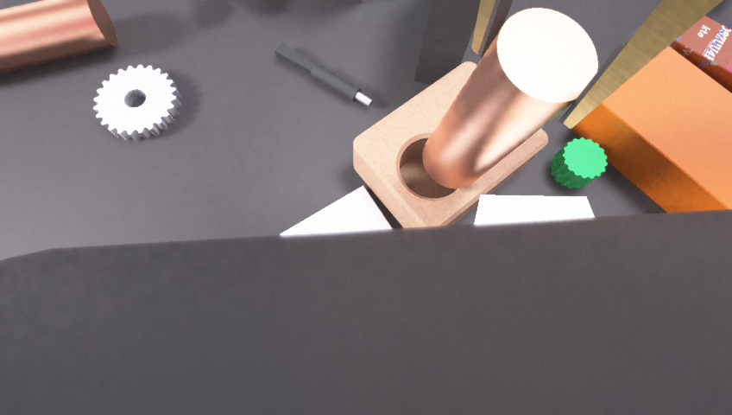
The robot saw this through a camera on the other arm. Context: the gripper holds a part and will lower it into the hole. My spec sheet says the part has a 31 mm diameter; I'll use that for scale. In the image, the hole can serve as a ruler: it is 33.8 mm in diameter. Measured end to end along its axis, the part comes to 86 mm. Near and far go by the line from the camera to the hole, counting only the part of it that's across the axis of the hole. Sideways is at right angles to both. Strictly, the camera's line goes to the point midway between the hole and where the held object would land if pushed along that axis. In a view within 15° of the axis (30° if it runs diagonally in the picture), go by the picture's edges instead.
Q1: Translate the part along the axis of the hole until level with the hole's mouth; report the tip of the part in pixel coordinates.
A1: [450, 163]

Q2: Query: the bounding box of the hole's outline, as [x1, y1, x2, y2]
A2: [399, 135, 466, 197]

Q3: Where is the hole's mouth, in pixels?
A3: [433, 165]

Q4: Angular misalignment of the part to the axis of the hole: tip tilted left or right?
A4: Left

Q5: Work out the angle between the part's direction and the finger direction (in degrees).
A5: 10

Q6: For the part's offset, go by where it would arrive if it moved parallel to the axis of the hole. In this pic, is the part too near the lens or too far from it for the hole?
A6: Too far

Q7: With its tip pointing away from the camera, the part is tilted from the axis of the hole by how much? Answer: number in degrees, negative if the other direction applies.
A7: 1

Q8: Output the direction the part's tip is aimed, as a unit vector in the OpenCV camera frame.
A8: [-0.13, 0.23, 0.96]

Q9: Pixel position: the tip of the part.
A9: [453, 158]

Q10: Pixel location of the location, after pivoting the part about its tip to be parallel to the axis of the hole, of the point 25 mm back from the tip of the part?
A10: [465, 134]

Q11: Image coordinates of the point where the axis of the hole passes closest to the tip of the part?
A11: [435, 160]
